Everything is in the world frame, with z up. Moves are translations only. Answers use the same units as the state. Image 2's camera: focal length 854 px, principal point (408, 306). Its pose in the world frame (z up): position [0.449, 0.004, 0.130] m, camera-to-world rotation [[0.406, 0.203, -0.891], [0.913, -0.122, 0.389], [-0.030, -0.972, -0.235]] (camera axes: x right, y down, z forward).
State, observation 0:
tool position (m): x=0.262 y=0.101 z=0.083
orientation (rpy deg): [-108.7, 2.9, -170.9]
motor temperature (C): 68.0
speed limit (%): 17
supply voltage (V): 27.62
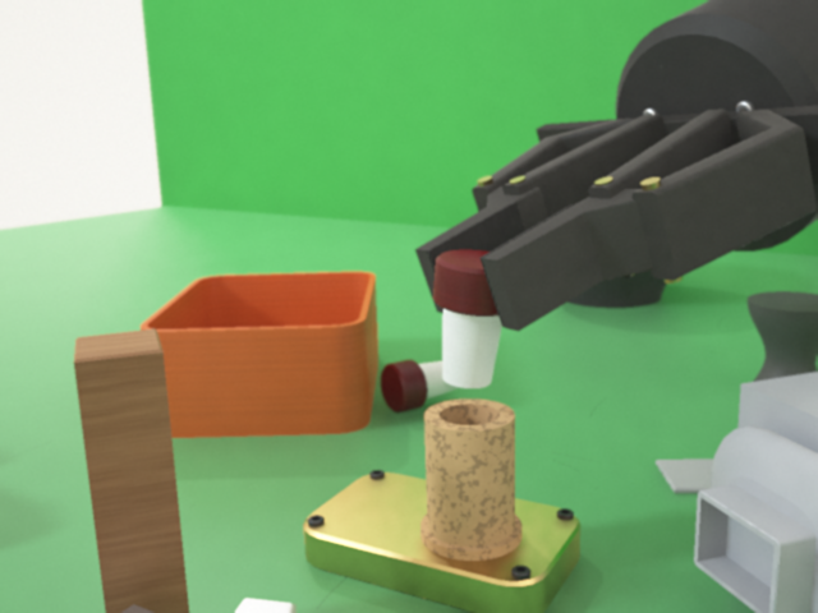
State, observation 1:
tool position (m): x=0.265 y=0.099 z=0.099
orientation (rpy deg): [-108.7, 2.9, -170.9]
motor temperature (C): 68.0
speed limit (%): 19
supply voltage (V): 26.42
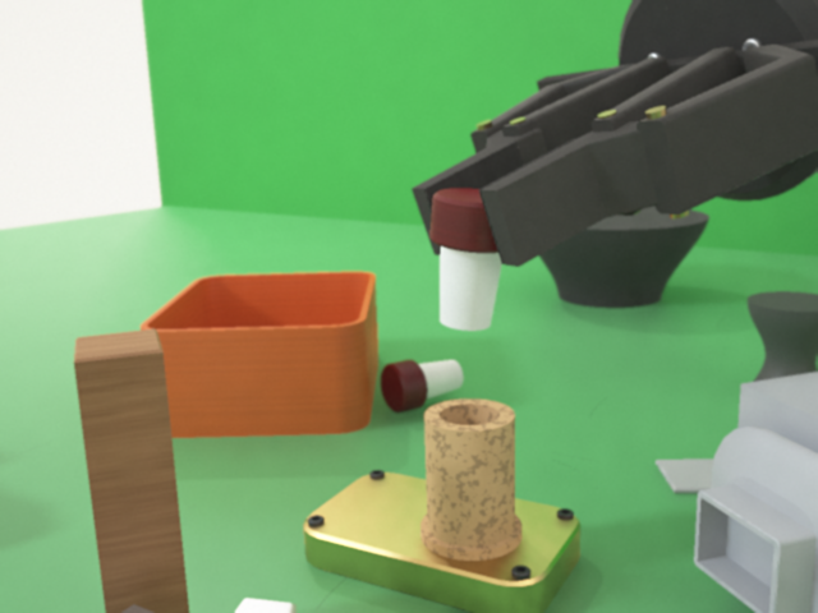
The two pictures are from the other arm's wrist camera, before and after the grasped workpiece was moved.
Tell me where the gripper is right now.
x=0.265 y=0.099 z=0.099
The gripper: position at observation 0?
x=0.262 y=0.101 z=0.083
